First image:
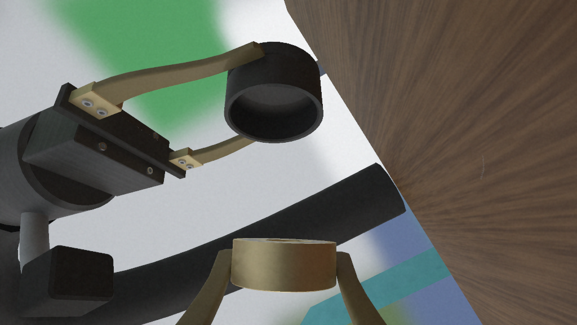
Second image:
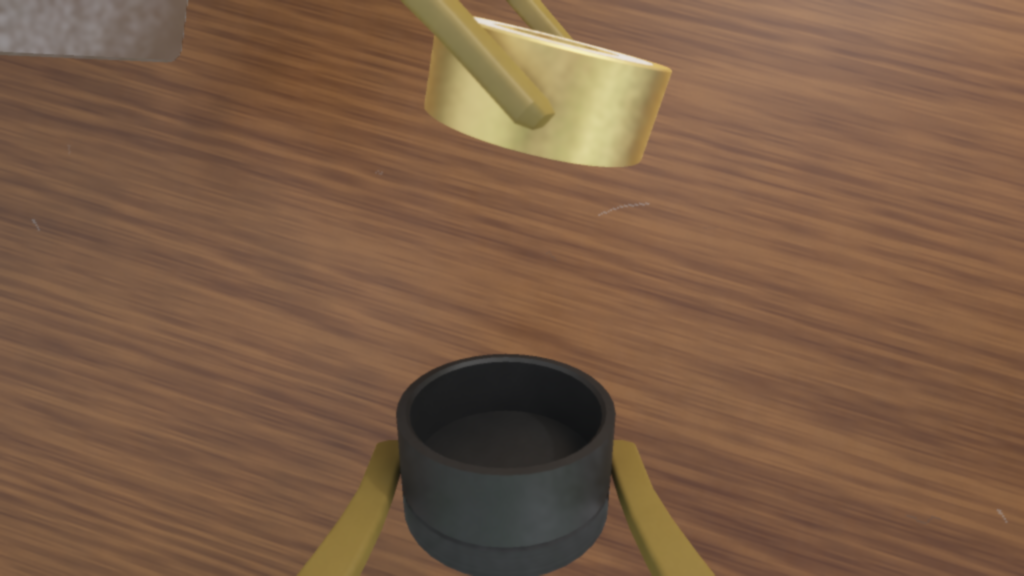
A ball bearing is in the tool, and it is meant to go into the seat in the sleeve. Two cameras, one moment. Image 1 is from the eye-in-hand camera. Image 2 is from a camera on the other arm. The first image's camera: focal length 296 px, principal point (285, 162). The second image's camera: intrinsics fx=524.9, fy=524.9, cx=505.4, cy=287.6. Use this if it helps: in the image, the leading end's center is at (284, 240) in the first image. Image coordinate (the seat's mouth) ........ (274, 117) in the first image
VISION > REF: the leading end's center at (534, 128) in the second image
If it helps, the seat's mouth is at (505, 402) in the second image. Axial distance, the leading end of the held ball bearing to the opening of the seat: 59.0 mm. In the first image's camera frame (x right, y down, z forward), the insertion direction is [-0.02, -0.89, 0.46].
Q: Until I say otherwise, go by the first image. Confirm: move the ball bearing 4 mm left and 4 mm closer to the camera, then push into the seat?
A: Not yet. Tilt the ball bearing's back end 3 degrees right and 15 degrees closer to the camera, pivoting on its leading end. Then make that move, and push it straight in.
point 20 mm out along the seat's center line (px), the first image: (274, 153)
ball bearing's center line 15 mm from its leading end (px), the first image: (283, 279)
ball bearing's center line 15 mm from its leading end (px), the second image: (554, 44)
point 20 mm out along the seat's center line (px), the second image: (505, 321)
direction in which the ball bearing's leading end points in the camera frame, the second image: [-0.22, 0.86, 0.46]
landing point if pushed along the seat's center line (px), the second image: (529, 397)
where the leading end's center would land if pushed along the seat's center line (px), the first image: (282, 122)
